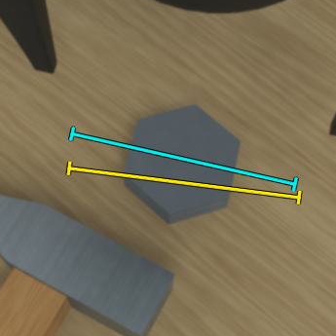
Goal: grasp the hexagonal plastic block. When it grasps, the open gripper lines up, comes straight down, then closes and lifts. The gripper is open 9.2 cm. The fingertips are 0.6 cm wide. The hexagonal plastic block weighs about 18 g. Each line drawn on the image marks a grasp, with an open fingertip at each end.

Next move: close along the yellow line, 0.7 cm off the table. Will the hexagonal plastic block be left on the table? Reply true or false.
false
